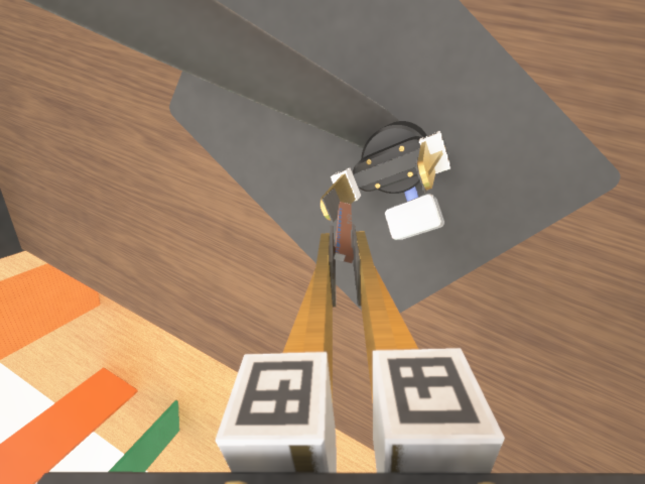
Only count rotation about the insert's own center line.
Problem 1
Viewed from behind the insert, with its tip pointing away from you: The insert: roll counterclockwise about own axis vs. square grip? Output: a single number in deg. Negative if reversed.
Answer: -19

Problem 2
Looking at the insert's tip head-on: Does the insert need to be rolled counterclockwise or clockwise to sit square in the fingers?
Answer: clockwise

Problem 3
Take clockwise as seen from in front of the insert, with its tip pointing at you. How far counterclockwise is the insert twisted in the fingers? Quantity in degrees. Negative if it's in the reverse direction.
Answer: +19
